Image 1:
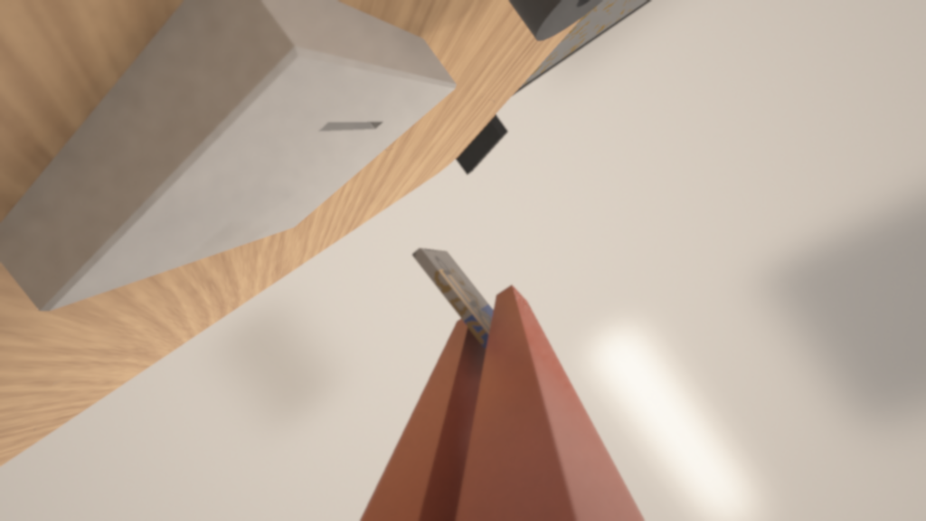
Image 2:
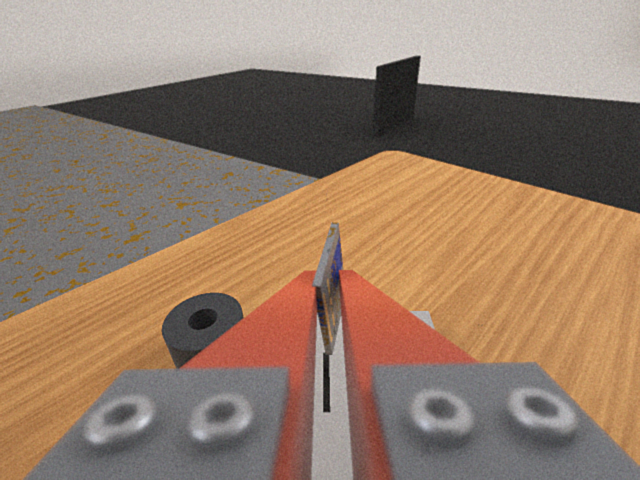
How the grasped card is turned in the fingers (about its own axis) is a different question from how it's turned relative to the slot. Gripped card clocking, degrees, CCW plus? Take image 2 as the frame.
-13°
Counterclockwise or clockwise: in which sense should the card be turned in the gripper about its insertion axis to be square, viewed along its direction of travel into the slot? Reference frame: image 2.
Counterclockwise
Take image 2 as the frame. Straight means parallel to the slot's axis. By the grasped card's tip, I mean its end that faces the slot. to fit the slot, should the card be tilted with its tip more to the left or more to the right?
left
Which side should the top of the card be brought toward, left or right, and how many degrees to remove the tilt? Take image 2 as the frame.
Right, 5°
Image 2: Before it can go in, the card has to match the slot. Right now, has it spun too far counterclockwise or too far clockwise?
clockwise
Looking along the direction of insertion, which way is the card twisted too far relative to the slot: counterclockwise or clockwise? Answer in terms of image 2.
clockwise
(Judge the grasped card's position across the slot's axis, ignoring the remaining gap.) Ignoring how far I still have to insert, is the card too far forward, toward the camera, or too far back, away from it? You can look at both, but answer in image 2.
It's too far back.
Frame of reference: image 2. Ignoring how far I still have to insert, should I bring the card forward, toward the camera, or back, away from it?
I should bring it forward.
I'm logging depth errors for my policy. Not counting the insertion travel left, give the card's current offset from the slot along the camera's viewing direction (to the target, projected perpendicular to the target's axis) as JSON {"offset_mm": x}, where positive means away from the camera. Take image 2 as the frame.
{"offset_mm": 2.2}
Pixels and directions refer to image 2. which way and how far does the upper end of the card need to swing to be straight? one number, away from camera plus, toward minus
+8°
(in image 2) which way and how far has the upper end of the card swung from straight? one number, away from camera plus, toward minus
-8°
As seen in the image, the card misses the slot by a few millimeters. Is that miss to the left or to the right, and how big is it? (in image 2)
To the right, 3.8 mm
